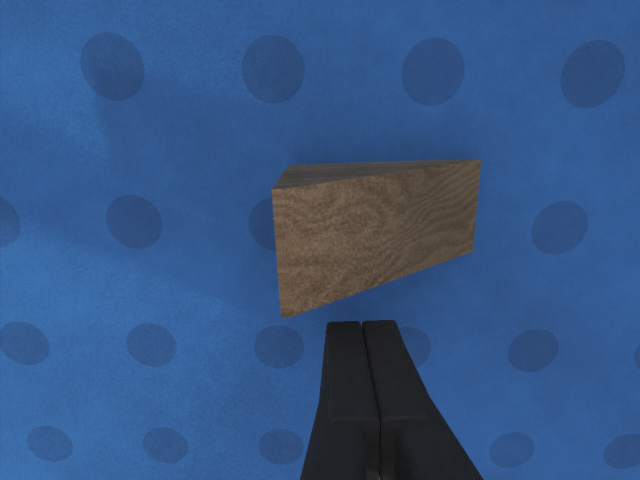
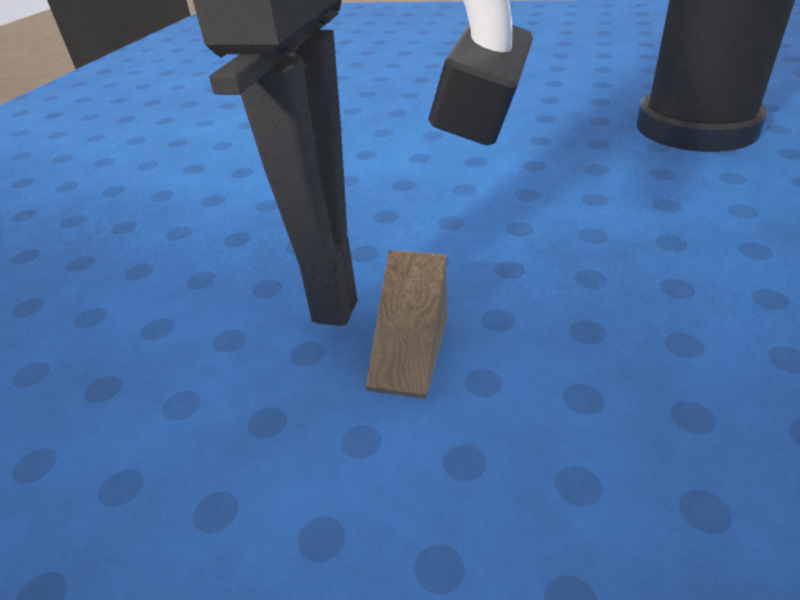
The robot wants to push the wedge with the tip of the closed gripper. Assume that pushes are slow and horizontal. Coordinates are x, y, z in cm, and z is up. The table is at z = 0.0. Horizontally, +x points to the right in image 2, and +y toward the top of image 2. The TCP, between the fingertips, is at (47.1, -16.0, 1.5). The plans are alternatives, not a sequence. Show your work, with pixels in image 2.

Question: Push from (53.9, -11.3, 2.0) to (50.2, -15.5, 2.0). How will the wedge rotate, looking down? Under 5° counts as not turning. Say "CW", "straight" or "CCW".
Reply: Center of mass: (411, 320)
Path: (463, 242) to (394, 293)
Looking along the push, its line passes 1.5 cm right of the center of mass.
Pushing on the right turns it counterclockwise.
Answer: CCW

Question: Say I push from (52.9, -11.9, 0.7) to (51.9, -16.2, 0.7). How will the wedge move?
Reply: Center of mass: (411, 320)
Path: (445, 268) to (430, 319)
Looking along the push, its line passes 0.7 cm left of the center of mass.
Pushing on the left turns it clockwise.
Answer: It slides, and turns clockwise by about 5° (seen from above).
